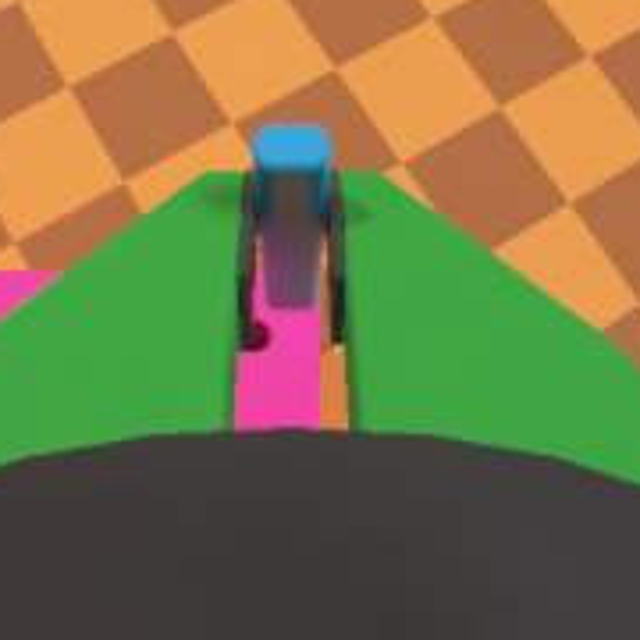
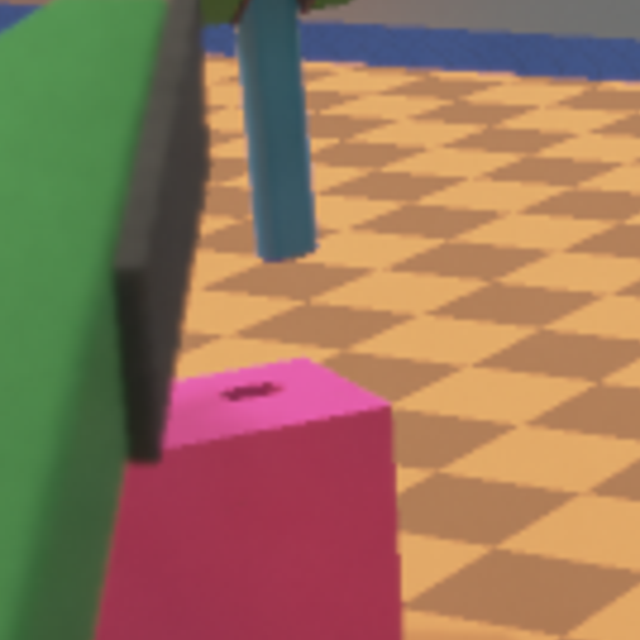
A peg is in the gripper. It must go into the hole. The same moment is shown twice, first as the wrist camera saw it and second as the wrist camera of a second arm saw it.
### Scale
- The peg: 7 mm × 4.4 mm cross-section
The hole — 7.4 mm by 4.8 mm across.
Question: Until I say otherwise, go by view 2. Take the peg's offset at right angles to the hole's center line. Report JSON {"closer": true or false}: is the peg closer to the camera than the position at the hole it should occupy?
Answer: {"closer": false}
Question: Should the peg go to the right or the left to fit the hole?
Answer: It should go to the left.
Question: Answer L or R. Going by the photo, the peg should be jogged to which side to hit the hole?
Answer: L
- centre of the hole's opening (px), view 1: x=245, y=335
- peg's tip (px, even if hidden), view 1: x=291, y=295
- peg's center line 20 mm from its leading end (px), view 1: x=291, y=244
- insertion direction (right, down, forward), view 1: [-0.04, 0.35, 0.94]
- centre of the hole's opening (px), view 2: x=251, y=391
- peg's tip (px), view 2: x=288, y=255
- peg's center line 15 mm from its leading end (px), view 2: x=275, y=120
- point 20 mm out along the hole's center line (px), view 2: x=240, y=210
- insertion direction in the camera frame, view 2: [0.04, 0.98, 0.19]
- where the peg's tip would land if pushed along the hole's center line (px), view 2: x=295, y=378
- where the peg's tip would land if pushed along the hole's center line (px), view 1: x=288, y=323
